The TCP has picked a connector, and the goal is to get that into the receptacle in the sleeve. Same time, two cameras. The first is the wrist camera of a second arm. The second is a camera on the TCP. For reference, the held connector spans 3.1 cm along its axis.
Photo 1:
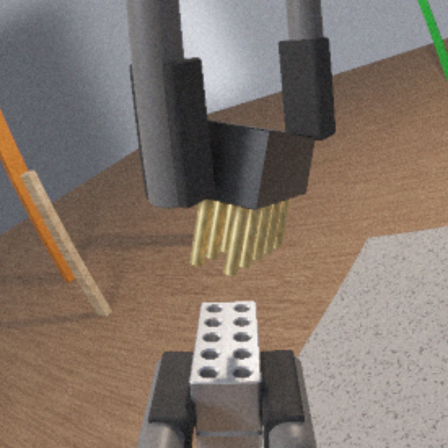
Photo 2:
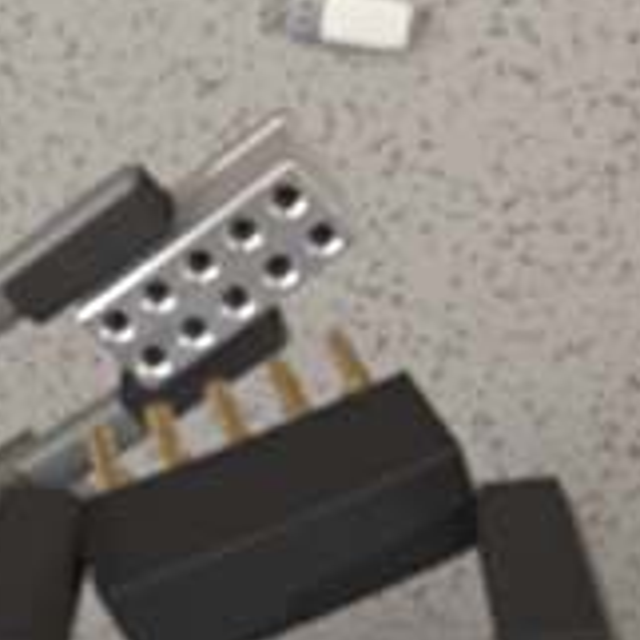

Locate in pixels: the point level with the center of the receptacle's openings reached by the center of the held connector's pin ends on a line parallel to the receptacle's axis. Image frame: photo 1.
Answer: [243, 342]
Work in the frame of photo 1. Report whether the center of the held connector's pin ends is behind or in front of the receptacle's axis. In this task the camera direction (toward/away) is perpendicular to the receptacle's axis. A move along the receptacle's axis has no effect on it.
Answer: In front
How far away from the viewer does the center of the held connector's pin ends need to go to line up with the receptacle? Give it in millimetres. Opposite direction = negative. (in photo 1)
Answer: 3
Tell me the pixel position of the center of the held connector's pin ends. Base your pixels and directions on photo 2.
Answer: [227, 411]
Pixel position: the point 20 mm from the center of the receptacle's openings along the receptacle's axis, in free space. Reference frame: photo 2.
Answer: [220, 354]
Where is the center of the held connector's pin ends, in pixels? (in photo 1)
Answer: [240, 254]
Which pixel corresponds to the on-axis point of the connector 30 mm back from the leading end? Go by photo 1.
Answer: [261, 133]
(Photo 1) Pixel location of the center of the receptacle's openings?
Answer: [227, 337]
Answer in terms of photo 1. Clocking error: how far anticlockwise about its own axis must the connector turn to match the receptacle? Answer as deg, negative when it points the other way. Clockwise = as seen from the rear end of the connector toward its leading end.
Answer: 22
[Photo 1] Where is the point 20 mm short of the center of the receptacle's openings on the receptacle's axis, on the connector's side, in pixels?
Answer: [223, 271]
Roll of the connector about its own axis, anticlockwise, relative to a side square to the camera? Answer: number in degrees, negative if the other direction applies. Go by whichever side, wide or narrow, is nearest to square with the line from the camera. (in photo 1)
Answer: -19
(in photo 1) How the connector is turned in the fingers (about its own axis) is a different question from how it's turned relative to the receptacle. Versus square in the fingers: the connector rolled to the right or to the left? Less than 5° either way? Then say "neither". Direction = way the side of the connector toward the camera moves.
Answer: Right
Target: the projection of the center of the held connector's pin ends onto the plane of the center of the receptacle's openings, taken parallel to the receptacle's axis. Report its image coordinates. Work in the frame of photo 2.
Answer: [222, 313]
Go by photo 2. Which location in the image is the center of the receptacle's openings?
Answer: [217, 282]
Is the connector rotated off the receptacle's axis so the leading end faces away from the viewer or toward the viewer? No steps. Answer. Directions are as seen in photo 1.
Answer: Toward
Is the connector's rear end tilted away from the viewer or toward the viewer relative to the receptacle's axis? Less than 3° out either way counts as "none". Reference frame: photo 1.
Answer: Away
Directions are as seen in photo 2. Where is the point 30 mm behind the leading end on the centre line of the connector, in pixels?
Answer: [301, 568]
